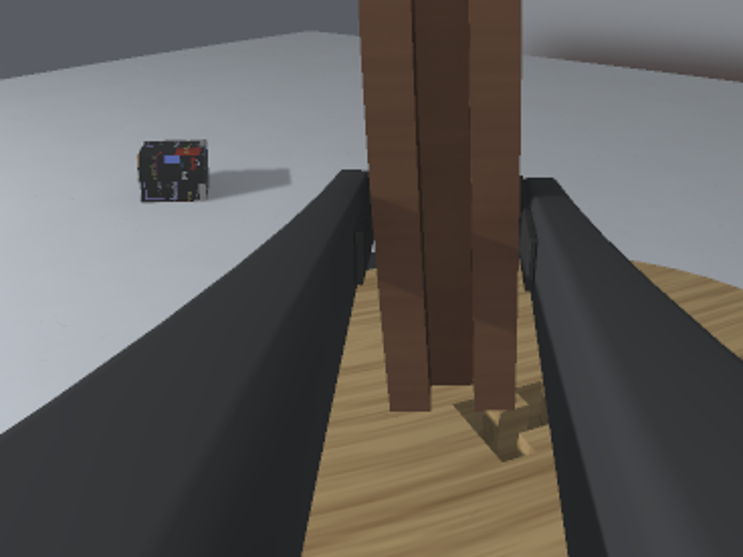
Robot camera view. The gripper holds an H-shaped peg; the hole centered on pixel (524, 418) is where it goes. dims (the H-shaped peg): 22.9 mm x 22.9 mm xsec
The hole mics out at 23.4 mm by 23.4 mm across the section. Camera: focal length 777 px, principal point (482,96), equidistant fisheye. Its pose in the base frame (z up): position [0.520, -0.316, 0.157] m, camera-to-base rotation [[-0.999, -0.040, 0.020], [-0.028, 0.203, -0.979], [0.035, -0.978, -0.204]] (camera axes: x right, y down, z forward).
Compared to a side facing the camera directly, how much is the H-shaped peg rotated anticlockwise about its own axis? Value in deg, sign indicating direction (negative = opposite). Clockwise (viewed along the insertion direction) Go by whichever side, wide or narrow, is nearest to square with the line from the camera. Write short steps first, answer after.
Across its bottom, its midline runs from (394,372) to (511,370)
Square to the camera, that would run from (394,373) to (511,369)
So it's rolled about 2° clockwise
Final answer: -2
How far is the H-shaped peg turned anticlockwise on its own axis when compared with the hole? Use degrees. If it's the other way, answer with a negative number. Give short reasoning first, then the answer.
Across its bottom, its midline runs from (394,372) to (511,370)
Matched to the hole, that would run from (398,388) to (504,354)
So it's rolled about 26° clockwise
Final answer: -26
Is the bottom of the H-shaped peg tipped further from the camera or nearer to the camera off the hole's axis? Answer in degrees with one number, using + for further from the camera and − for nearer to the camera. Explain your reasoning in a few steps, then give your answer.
If it were straight, the H-shaped peg would be seen about 58° from end-on
It's seen about 49° from end-on
Its rear end leans 58 - 49 = 9° nearer to the camera, so its bottom points further from the camera
Final answer: 9
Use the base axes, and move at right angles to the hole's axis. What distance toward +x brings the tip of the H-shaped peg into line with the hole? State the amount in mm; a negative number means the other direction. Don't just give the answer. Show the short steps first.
Move to the right ≈ 15.1 mm, along [-1.00, 0.01, 0.00]
Move further from the camera ≈ 10.8 mm, along [-0.01, -1.00, 0.00]
x: 15.1 × -1.0 + 10.8 × -0.01 = -15.2 mm
Final answer: -15.2
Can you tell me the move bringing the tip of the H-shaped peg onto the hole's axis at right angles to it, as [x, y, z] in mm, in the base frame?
[-15.2, -10.7, 0.0]
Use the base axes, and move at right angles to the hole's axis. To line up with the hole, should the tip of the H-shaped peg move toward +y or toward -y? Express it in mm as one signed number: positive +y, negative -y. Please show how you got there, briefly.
Move to the right ≈ 15.1 mm, along [-1.00, 0.01, 0.00]
Move further from the camera ≈ 10.8 mm, along [-0.01, -1.00, 0.00]
y: 15.1 × 0.01 + 10.8 × -1.0 = -10.6 mm
Final answer: -10.6
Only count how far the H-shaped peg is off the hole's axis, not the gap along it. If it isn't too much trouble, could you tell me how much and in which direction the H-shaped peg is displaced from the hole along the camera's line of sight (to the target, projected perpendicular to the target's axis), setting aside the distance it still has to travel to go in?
10.8 mm toward the camera
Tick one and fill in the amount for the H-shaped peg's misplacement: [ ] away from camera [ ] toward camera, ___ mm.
Toward camera, 10.8 mm
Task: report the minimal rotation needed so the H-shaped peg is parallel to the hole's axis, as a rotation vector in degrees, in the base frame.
[9, -2, 0]
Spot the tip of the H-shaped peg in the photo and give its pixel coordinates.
(452,371)
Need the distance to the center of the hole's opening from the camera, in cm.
17.4 cm
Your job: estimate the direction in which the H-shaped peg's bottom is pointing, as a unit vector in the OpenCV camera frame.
[0.01, 0.94, 0.35]
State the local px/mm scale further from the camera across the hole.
2.6
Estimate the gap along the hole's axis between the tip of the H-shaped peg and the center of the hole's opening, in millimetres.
18.3
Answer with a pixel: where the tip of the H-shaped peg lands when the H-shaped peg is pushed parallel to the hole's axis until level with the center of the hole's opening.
(451,444)
